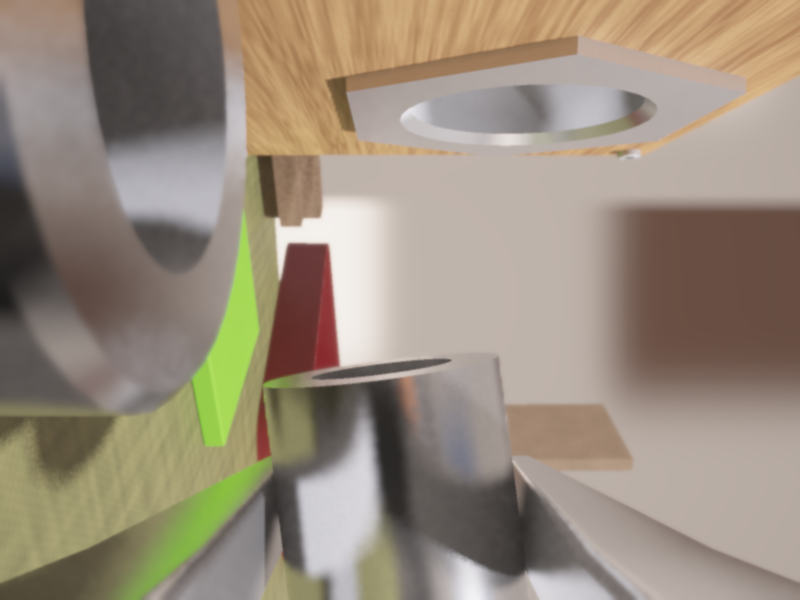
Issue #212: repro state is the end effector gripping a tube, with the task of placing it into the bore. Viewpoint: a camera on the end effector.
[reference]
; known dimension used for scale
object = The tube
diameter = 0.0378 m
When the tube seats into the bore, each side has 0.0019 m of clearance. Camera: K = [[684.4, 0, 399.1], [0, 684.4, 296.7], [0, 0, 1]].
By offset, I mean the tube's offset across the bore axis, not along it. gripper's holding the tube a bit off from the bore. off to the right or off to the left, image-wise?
to the left

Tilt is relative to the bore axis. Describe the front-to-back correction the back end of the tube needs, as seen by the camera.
Leaning away from the camera

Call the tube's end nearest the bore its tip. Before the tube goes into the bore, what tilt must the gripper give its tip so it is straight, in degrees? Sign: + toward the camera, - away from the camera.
+2°

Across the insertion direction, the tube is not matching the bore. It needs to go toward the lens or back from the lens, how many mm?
Back from the lens, 18.3 mm.

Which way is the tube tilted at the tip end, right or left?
Left
